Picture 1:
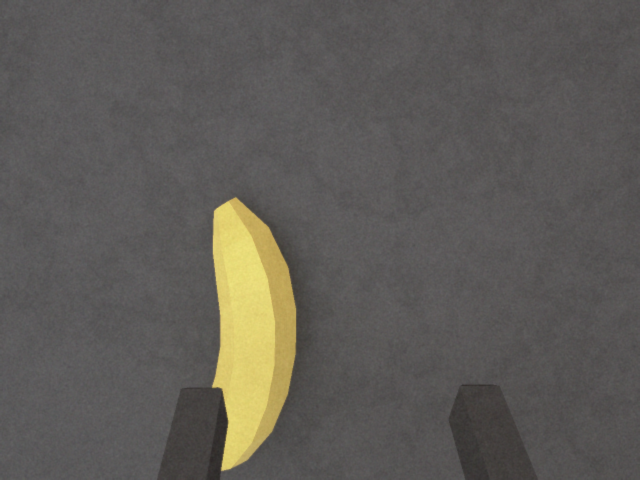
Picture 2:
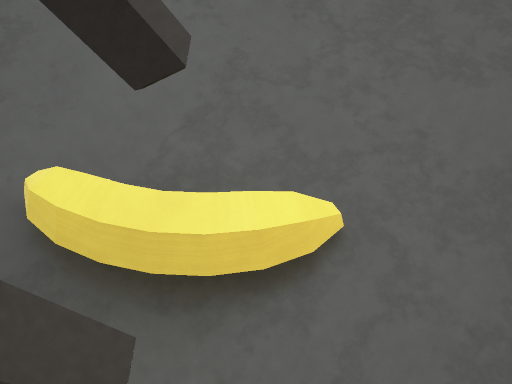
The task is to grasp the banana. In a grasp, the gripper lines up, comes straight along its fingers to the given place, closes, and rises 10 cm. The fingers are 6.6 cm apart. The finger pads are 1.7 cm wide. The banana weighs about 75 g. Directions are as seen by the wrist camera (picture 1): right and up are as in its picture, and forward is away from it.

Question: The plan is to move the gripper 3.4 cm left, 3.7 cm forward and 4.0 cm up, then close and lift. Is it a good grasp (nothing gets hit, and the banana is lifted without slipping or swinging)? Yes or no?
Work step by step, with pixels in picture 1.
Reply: Open fingertips: [155, 258] and [332, 258]
Their height above the table: 4.7 cm
Way in: clear.
Between the pads: nothing. They close 2.2 cm short of it.
Answer: No

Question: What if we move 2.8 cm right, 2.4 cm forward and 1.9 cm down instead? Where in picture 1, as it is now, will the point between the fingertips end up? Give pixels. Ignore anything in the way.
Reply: [417, 428]

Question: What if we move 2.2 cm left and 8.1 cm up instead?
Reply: [265, 122]
